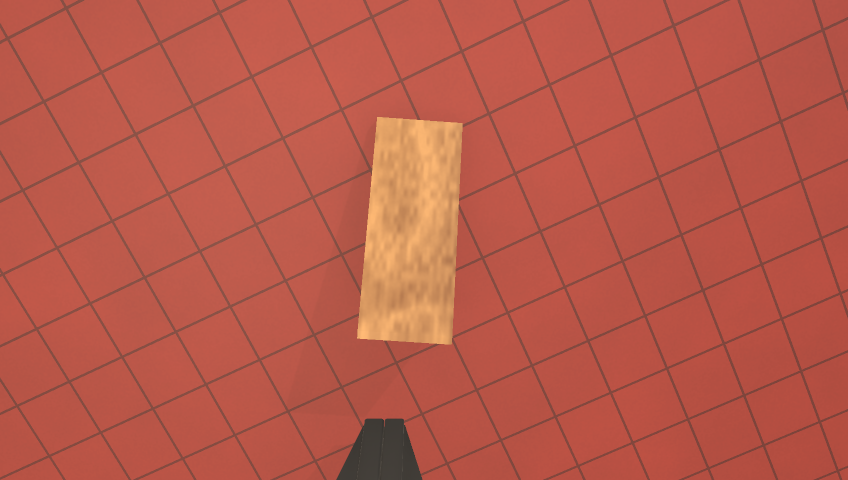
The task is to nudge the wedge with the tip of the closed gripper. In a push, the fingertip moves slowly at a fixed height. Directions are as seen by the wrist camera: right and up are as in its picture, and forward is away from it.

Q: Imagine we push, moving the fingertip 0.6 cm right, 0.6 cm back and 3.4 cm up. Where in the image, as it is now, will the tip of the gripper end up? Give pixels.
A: (406, 311)

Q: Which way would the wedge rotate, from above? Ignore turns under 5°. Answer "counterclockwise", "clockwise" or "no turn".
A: no turn

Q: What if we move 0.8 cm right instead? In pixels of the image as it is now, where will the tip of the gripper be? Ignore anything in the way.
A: (413, 429)
